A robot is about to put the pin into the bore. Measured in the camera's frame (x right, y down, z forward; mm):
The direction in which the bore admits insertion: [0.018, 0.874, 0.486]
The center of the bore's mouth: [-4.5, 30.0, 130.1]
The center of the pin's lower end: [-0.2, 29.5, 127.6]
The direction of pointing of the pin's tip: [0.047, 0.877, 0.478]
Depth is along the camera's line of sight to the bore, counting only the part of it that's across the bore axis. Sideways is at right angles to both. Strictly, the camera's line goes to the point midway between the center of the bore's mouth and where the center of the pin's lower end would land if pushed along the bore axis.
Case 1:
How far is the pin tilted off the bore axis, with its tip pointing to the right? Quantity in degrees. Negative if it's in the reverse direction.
2
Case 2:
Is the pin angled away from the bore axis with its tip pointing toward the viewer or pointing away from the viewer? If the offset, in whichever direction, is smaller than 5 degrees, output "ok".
ok
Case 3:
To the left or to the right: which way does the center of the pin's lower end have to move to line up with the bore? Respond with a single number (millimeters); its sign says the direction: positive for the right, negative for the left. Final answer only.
-4.3
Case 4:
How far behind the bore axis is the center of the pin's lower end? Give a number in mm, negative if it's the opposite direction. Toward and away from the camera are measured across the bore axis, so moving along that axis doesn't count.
-2.1
